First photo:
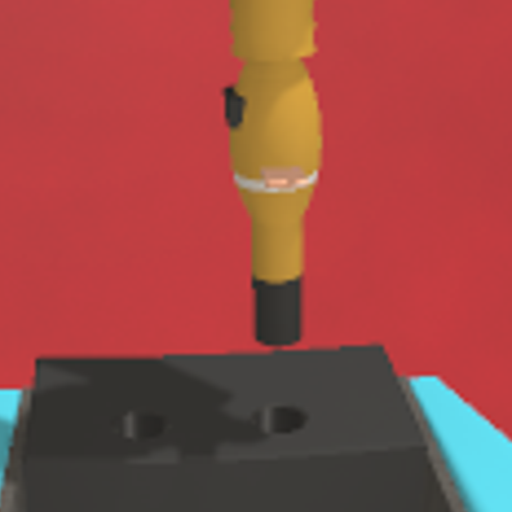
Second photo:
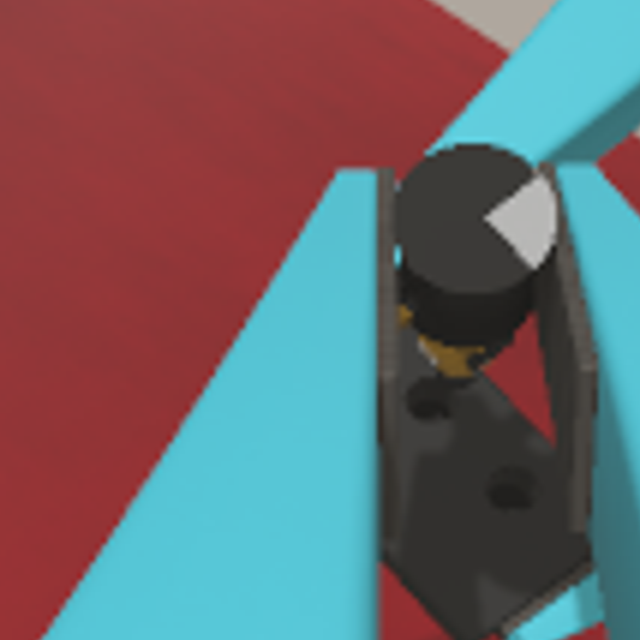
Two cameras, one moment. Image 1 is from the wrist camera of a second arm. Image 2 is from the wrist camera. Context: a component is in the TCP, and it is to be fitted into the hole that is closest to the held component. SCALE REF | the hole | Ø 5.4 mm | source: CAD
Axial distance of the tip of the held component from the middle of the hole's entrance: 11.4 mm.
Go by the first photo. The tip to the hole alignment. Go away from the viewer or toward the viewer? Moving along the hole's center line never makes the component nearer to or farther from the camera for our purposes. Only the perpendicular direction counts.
Away
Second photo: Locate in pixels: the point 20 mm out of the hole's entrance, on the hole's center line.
[435, 359]
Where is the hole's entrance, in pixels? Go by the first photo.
[279, 418]
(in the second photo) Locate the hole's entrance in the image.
[431, 399]
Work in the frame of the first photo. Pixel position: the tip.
[278, 336]
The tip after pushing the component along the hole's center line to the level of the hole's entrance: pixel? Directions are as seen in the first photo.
[275, 432]
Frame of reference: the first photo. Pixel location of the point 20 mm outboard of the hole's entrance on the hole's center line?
[284, 247]
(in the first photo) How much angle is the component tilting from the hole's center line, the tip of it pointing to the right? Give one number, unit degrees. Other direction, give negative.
2
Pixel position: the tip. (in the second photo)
[458, 368]
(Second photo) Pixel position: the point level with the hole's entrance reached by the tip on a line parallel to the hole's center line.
[454, 390]
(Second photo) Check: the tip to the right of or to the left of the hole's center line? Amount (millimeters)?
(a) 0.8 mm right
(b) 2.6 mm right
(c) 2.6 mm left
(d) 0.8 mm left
b
